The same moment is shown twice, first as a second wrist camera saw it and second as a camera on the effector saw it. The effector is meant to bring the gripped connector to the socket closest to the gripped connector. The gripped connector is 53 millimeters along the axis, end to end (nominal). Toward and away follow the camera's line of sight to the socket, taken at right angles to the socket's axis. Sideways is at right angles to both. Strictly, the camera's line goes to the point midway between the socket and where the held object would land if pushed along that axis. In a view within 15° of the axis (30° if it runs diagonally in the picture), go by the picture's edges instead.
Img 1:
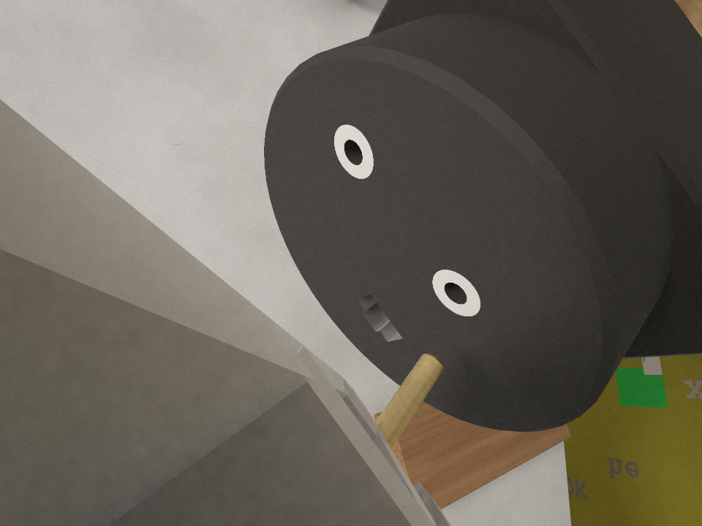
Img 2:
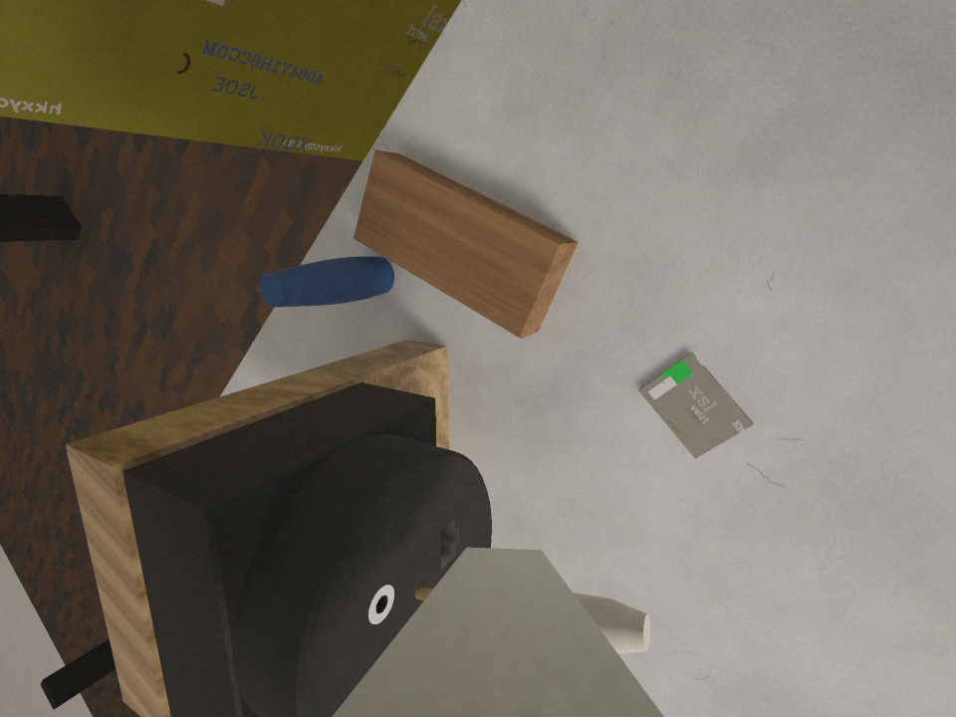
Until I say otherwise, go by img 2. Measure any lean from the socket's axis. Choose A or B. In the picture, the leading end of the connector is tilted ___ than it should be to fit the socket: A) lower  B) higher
A
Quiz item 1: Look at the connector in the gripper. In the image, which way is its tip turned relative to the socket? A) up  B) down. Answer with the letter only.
B
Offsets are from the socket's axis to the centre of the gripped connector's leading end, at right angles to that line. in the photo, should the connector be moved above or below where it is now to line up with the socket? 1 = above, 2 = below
2
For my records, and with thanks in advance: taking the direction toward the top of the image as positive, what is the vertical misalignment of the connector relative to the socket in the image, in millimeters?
+6.2 mm
